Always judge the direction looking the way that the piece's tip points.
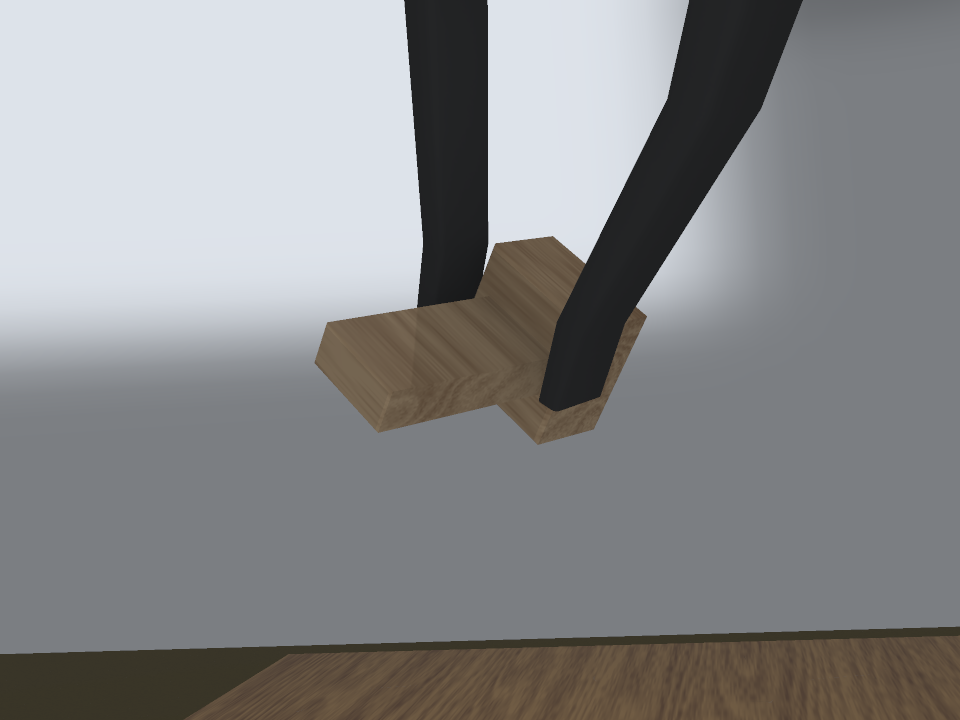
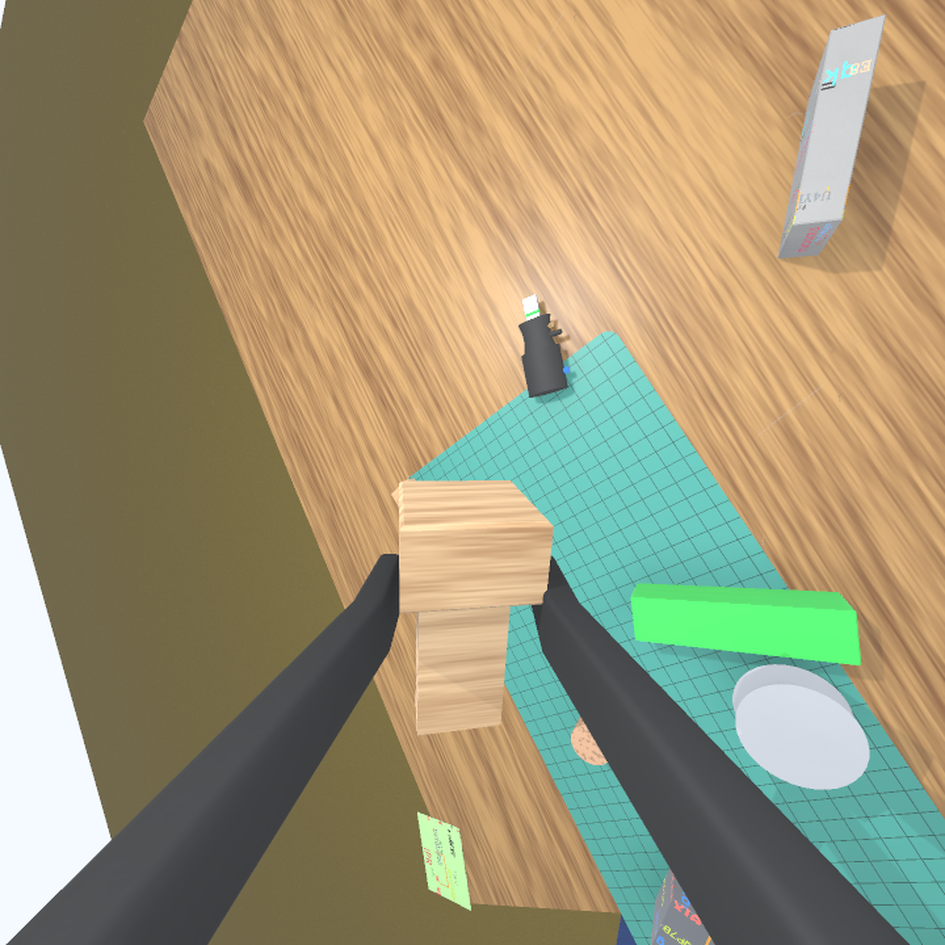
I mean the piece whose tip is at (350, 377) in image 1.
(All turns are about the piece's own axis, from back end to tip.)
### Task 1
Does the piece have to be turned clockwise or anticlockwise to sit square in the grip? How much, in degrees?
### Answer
Clockwise, 10°
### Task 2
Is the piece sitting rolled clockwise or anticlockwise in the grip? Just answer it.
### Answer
Anticlockwise
